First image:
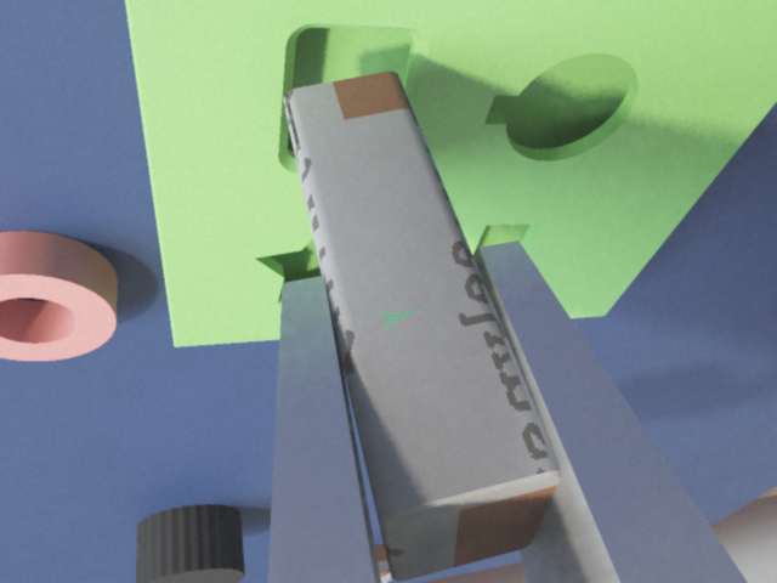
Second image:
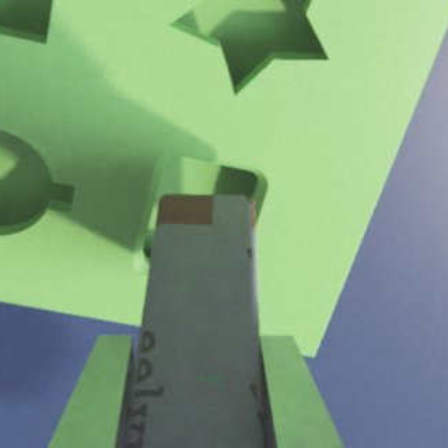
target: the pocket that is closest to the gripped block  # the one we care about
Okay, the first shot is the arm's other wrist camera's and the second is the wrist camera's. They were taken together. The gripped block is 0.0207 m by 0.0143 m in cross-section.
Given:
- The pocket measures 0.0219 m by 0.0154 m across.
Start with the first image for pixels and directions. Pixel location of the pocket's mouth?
(349, 107)
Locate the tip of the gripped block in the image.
(349, 145)
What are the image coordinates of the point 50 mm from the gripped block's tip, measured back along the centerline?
(463, 520)
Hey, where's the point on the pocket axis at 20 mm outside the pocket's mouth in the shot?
(376, 217)
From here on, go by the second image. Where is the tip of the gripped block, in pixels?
(206, 248)
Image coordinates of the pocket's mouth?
(198, 224)
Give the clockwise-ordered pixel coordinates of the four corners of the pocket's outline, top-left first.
(166, 158), (262, 177), (228, 284), (139, 268)
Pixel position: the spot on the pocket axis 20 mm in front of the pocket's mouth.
(198, 307)
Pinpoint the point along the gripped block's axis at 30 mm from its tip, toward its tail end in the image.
(198, 409)
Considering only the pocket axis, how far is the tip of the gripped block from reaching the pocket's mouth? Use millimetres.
6.9 mm
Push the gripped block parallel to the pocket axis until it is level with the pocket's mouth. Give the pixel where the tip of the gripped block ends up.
(205, 222)
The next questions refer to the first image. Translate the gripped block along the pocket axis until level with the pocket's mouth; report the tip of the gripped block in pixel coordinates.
(340, 110)
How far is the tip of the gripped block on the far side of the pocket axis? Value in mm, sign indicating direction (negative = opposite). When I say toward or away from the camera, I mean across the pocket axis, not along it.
0.2
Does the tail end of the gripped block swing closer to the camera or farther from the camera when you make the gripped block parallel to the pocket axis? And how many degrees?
farther, 2°
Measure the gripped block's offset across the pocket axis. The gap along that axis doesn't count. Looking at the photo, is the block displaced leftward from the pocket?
Yes
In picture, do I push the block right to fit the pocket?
Yes
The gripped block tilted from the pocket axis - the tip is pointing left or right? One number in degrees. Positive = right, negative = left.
-3
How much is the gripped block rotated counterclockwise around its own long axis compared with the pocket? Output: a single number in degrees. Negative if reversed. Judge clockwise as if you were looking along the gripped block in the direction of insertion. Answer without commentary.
13
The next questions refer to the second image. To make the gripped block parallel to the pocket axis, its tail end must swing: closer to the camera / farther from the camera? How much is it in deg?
closer, 2°
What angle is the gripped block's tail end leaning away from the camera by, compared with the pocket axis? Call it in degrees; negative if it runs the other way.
2
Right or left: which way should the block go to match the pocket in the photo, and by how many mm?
Left, 1.2 mm
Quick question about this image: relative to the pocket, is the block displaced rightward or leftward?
It's displaced rightward.
